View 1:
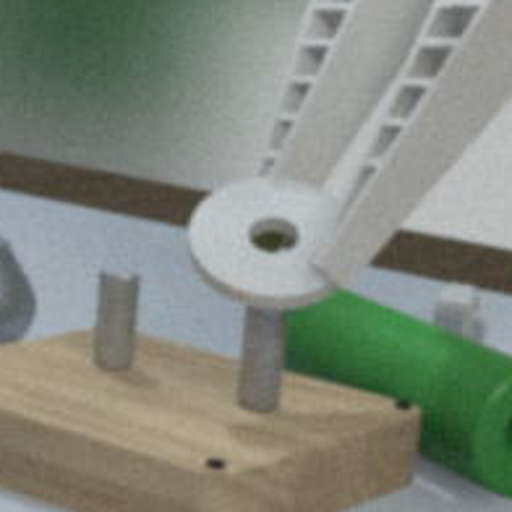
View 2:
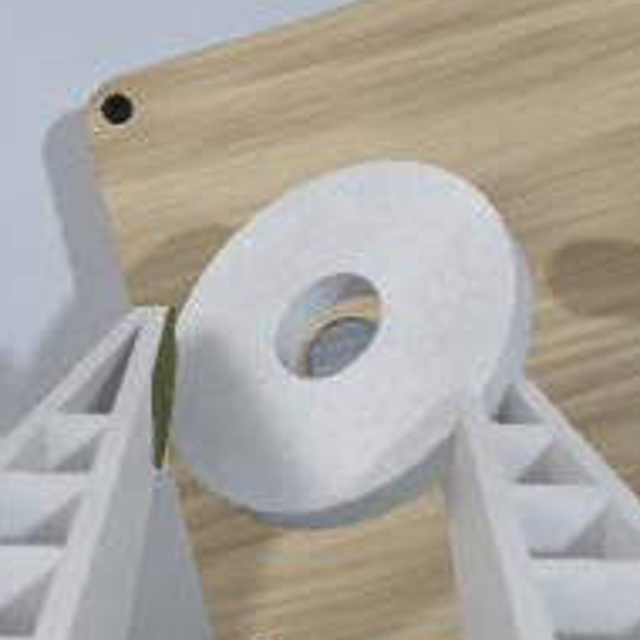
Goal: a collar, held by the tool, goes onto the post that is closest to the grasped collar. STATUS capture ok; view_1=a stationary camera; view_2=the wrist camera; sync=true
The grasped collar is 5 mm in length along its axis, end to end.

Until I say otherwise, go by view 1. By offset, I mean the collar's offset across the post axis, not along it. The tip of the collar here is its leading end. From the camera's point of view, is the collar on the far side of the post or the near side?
The far side
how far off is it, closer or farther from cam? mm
farther, 0.9 mm
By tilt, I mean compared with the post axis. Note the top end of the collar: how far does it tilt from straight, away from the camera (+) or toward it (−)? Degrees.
-34°
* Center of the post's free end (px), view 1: [267, 306]
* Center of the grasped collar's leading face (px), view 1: [272, 249]
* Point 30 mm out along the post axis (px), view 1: [279, 187]
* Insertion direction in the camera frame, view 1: [-0.09, 0.96, 0.26]
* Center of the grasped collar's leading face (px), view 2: [349, 347]
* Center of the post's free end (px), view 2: [351, 360]
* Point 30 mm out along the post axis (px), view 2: [329, 319]
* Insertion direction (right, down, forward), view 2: [0.12, 0.17, 0.98]
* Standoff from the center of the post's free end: 14.5 mm
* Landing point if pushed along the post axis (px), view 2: [357, 364]
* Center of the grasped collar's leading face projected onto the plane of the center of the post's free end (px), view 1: [267, 305]
